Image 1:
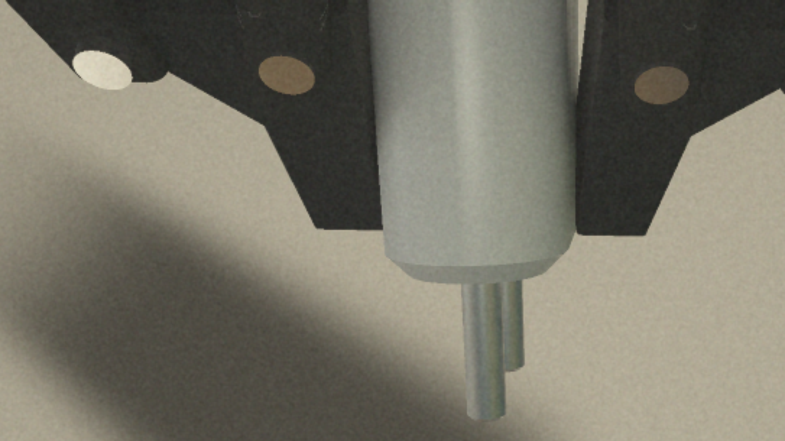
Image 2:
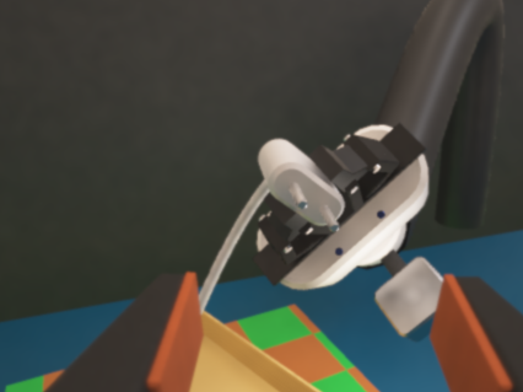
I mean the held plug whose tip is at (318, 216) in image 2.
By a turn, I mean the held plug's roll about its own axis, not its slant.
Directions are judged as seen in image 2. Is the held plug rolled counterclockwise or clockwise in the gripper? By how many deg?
7° counterclockwise
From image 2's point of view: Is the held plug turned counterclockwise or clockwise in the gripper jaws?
counterclockwise
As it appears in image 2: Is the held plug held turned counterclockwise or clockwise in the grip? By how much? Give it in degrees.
7° counterclockwise
